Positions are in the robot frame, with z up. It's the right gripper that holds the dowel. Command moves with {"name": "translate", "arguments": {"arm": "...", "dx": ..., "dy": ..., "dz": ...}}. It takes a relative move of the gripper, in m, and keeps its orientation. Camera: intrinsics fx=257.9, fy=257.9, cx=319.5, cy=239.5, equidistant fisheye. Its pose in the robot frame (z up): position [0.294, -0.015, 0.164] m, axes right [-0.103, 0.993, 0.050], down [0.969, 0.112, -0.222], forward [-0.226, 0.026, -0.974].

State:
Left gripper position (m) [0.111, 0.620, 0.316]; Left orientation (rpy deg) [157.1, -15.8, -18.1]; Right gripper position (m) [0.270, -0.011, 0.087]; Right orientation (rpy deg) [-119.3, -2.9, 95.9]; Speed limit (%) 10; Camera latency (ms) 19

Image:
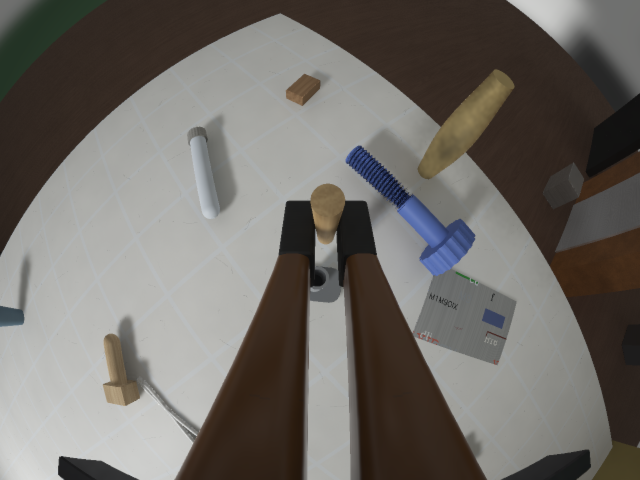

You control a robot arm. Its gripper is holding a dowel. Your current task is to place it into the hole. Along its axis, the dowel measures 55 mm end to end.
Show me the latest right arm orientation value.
[-119.3, -2.9, 95.9]

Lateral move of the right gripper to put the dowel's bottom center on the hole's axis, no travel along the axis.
{"name": "translate", "arguments": {"arm": "right", "dx": 0.016, "dy": -0.001, "dz": 0.000}}
